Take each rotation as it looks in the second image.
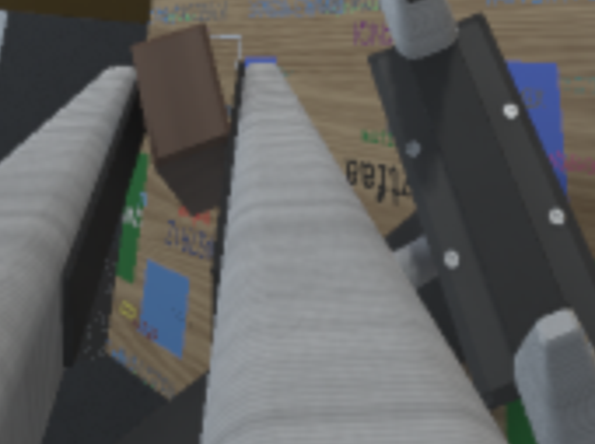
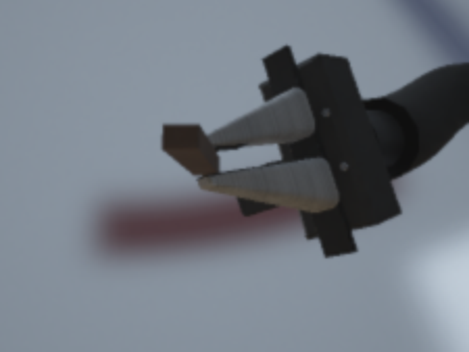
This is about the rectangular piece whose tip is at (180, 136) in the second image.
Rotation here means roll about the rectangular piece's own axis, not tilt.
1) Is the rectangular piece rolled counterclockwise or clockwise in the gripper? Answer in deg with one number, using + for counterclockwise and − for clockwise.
-17

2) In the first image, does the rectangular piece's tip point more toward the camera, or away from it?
Away
